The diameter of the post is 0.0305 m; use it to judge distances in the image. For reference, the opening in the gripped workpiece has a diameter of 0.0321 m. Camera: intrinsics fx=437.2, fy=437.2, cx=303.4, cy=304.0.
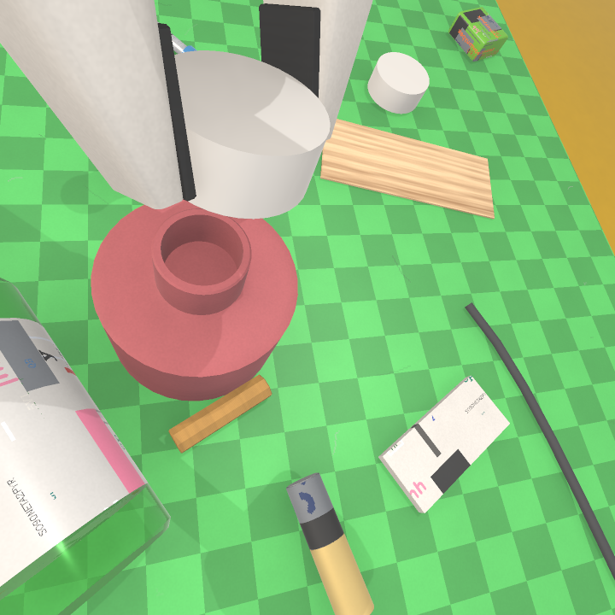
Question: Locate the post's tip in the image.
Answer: (202, 249)
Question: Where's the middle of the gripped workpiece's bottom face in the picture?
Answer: (232, 164)
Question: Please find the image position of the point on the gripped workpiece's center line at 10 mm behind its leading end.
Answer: (241, 124)
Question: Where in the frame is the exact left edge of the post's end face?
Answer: (153, 242)
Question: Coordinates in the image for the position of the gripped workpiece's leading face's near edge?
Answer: (229, 217)
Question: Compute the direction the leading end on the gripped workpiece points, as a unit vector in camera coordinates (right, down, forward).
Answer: [-0.30, 0.58, 0.76]
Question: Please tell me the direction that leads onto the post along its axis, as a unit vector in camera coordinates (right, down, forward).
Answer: [-0.25, 0.38, 0.89]
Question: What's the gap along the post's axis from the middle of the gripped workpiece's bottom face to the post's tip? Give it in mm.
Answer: 43.2 mm
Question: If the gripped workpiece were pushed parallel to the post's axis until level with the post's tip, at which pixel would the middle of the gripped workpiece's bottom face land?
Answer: (218, 256)
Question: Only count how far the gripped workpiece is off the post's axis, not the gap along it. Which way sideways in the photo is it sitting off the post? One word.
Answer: right
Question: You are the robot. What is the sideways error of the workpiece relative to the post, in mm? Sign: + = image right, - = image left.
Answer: +5.0 mm
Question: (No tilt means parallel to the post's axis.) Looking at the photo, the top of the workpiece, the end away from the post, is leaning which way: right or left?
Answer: right
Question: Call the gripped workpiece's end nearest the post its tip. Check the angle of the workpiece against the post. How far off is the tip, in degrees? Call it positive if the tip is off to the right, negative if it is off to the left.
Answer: -3.2°
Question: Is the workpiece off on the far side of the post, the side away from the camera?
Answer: No
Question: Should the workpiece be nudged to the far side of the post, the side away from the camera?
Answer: Yes
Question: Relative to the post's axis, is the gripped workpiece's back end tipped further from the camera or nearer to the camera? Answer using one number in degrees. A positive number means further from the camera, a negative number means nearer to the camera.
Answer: 13.9
